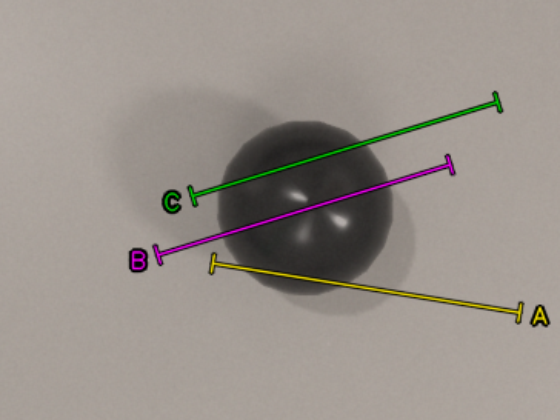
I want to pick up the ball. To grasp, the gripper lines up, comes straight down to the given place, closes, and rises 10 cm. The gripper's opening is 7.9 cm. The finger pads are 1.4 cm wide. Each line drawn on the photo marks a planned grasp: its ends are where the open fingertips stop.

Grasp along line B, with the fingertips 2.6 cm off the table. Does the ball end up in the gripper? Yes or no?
Yes
